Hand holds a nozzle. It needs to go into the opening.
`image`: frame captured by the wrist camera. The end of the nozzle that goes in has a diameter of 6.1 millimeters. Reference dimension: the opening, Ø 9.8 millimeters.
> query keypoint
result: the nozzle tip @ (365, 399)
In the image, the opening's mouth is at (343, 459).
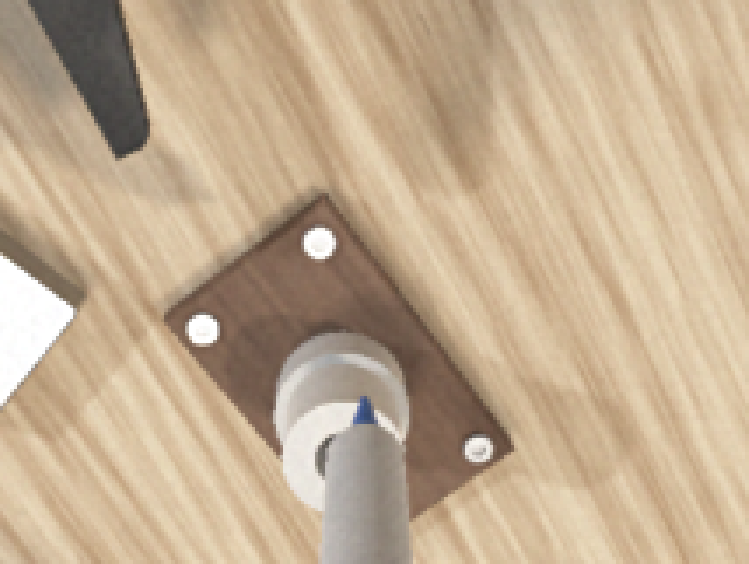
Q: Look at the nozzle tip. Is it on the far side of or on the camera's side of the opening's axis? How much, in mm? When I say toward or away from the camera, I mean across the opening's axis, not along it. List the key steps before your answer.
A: Leading end at (365, 399), opening at (343, 459)
Gap along the axis ≈ 31.4 mm
Pushed straight in, it lands at (359, 332)
Its miss has a component of 126.0 px towards the camera
Scale that way ≈ 5.79 px/mm
Offset = 126.0 / 5.79 = 21.8 mm
Answer: Camera's side, 21.8 mm
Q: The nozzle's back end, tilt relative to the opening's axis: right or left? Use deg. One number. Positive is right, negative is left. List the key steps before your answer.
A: Leading end at (365, 399)
30 mm back along its center line: (365, 494)
If it were straight, that would be at (372, 490)
The difference has a component of 7.0 px left
At about 8.84 px/mm, that's 7.0 / 8.84 = 0.8 mm
Its back end leans asin(0.8 / 30) = 2° that way, so its leading end points right
Answer: -2
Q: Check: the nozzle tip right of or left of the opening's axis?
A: Right
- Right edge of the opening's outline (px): (373, 458)
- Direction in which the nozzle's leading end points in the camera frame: [-0.03, -0.39, 0.92]
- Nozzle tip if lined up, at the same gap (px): (346, 545)
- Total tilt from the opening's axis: 2°
